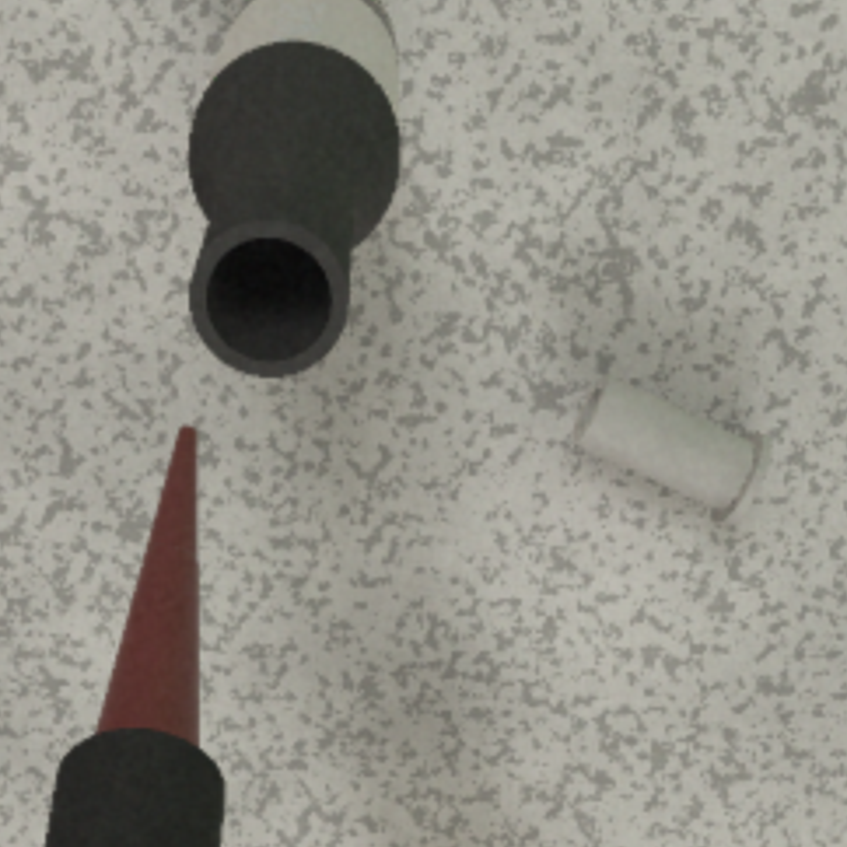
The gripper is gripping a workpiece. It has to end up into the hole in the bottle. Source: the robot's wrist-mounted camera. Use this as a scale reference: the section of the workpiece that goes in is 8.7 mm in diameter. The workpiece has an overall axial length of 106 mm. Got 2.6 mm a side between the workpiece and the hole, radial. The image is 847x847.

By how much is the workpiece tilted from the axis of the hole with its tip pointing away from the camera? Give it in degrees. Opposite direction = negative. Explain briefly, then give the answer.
Tip at (187, 433)
30 mm back along its center line: (156, 668)
If it were straight, that would be at (155, 559)
The difference has a component of 115.1 px farther from the camera
At about 11.68 px/mm, that's 115.1 / 11.68 = 9.9 mm
Its tail end leans asin(9.9 / 30) = 19° that way, so its tip points closer to the camera
Final answer: -19
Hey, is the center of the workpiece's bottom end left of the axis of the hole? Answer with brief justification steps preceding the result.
Tip at (187, 433), hole at (268, 300)
Gap along the axis ≈ 49.4 mm
Pushed straight in, it lands at (224, 287)
Its miss has a component of 46.1 px left
Scale that way ≈ 9.14 px/mm
Offset = 46.1 / 9.14 = 5.0 mm
Final answer: Yes
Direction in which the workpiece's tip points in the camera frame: [0.02, -0.73, 0.69]
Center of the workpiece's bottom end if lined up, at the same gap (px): (242, 448)
